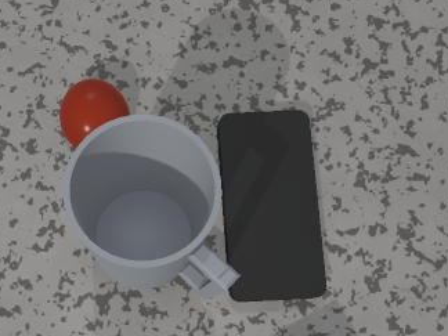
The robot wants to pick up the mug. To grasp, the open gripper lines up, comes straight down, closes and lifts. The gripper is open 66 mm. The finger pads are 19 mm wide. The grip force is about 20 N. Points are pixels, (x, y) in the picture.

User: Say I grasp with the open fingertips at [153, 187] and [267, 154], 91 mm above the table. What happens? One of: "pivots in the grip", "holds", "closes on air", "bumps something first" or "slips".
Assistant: holds
